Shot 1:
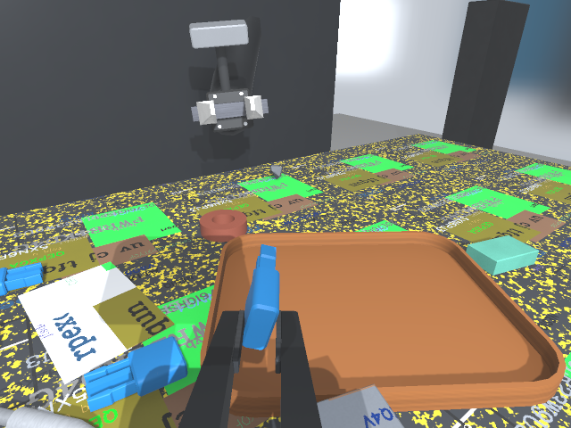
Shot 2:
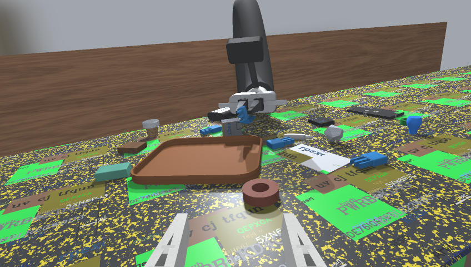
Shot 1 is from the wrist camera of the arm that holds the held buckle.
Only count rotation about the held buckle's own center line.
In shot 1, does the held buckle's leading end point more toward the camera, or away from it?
Away
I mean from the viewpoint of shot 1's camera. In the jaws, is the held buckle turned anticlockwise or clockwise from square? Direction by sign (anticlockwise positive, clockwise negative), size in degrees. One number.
-14.9
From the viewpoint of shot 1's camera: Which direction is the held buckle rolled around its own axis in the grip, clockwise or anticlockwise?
Clockwise
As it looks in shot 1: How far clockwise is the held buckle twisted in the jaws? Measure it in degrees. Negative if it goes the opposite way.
14.9
